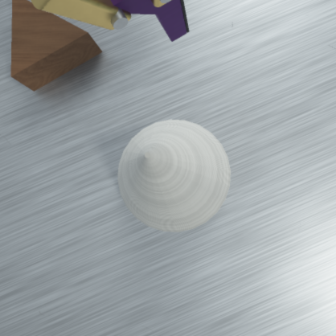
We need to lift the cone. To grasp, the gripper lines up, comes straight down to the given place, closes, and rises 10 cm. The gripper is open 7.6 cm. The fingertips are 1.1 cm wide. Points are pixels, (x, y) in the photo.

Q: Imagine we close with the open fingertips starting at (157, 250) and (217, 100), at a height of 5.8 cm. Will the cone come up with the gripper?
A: No.
